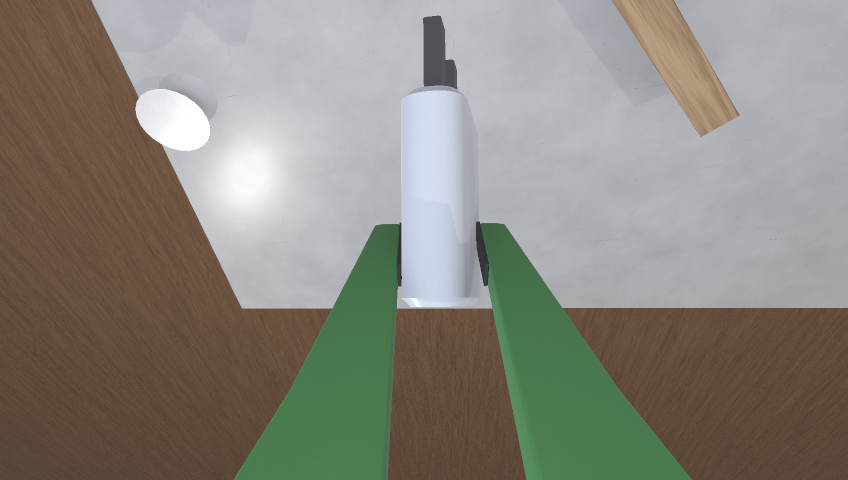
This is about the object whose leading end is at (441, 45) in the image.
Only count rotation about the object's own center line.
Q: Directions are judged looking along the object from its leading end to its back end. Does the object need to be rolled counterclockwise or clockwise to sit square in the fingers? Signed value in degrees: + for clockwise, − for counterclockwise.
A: -11
